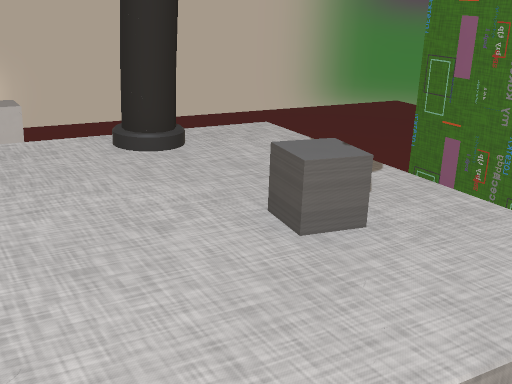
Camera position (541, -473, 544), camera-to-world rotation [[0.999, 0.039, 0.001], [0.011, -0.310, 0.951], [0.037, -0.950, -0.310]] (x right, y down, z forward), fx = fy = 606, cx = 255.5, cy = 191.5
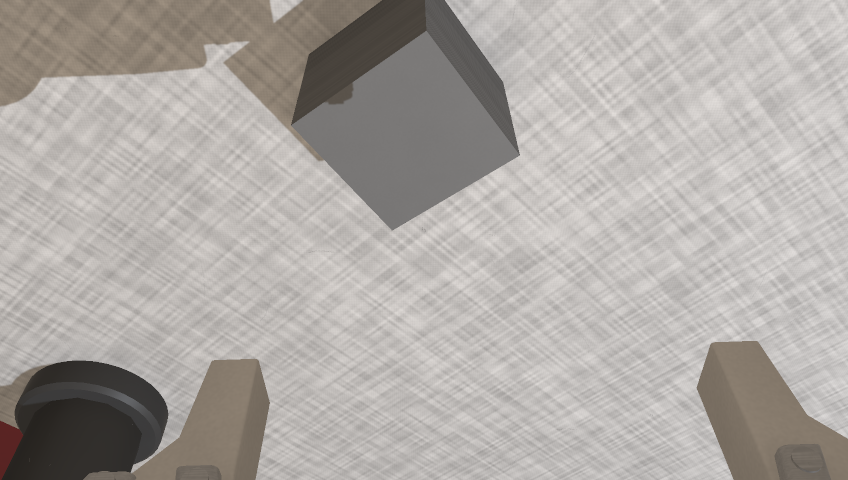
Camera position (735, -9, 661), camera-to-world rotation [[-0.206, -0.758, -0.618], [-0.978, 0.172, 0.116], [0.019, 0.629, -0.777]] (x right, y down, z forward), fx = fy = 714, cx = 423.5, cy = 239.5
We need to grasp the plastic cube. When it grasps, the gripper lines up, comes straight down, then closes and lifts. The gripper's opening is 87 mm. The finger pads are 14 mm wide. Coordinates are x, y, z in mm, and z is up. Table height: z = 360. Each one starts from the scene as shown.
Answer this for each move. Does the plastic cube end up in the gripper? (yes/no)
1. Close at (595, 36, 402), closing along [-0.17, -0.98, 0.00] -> no
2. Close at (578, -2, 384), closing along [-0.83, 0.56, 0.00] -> no
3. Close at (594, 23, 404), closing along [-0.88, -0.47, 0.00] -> yes
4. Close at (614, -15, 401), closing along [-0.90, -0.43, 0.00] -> no
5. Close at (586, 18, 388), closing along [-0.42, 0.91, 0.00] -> yes
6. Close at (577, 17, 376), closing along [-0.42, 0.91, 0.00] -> yes
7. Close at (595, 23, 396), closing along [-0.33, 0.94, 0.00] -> yes
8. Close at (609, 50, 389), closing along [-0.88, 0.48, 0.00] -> no
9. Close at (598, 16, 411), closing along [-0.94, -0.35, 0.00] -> yes
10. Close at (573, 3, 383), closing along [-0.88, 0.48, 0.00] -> no
